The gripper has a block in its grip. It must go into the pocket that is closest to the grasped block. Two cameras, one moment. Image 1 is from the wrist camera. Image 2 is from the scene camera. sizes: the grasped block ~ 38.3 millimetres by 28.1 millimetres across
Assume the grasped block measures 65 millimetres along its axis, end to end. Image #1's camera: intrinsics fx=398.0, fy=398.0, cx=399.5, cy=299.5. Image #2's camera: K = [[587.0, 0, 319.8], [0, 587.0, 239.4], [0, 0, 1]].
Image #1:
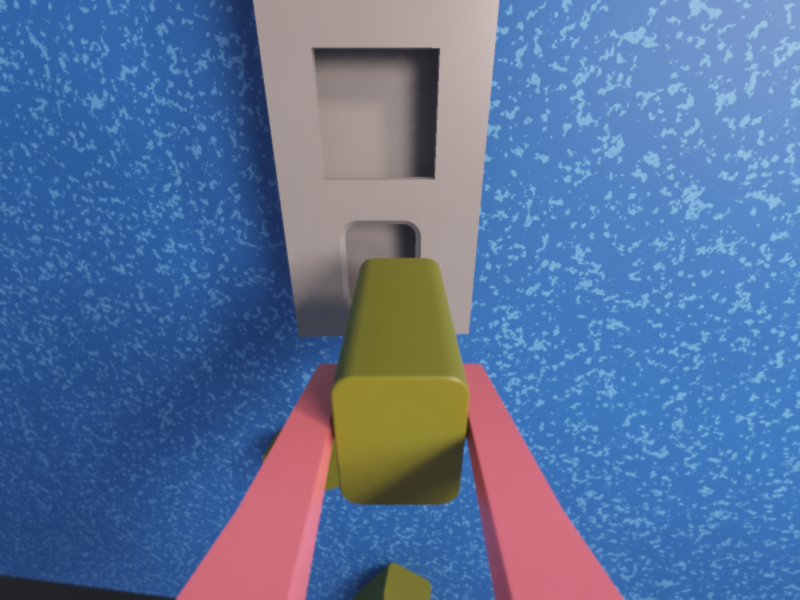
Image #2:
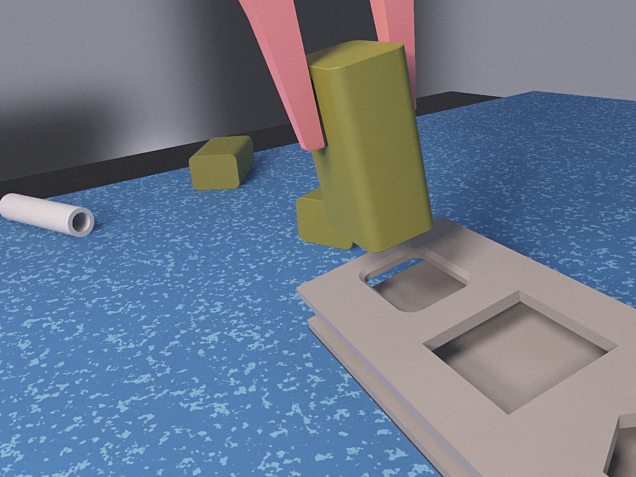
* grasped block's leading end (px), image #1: (400, 307)
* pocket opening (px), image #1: (381, 271)
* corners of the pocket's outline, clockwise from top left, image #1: (343, 225), (416, 225), (414, 311), (349, 312)
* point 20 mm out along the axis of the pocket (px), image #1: (380, 292)
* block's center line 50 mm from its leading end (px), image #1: (400, 400)
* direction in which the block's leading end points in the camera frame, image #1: [0.00, -0.45, 0.89]
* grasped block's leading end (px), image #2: (379, 225)
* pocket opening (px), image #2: (412, 276)
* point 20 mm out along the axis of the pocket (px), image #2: (402, 233)
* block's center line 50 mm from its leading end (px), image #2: (352, 97)
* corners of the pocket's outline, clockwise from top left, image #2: (358, 273), (415, 245), (472, 279), (409, 312)
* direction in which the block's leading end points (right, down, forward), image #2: [0.23, 0.87, 0.44]
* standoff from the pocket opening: 26 mm
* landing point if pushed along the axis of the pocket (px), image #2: (393, 280)
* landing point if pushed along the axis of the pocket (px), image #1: (398, 278)

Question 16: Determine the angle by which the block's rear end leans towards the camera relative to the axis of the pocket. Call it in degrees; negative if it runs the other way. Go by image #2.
-1

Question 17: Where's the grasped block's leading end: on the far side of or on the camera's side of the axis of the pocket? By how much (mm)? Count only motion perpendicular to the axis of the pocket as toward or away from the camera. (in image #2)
0 mm

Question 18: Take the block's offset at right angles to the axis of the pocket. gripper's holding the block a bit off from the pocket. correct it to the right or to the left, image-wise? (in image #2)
to the right

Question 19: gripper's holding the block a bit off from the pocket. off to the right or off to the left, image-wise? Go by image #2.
to the left

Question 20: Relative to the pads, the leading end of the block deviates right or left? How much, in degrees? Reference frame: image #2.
0°

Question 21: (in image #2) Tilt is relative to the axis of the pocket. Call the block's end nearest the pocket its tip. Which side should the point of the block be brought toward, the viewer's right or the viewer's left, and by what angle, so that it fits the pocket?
The viewer's right, 2°

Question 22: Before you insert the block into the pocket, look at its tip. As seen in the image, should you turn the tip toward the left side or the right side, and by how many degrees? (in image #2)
The right side, 2 degrees
